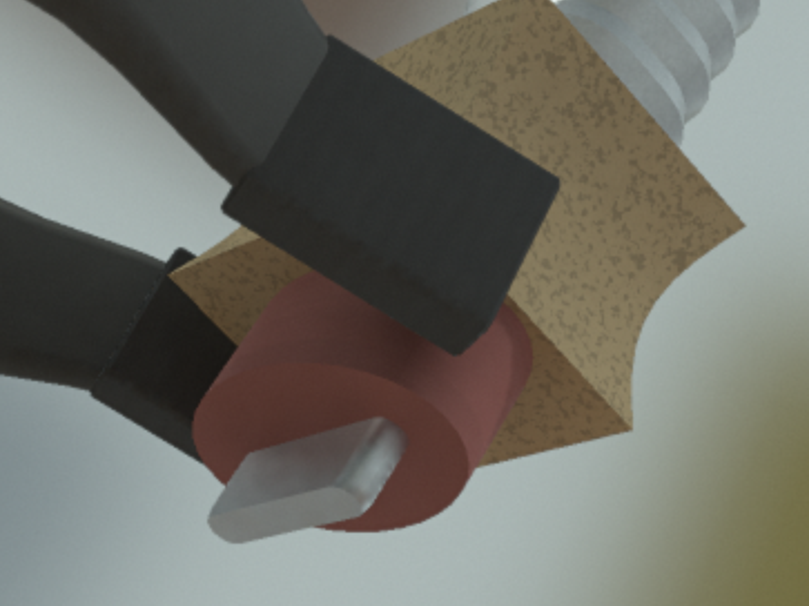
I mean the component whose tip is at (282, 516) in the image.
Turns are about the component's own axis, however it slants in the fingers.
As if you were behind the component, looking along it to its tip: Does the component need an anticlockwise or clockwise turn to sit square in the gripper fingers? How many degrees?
18° clockwise

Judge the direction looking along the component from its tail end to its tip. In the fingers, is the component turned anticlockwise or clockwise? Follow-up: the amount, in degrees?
18° anticlockwise
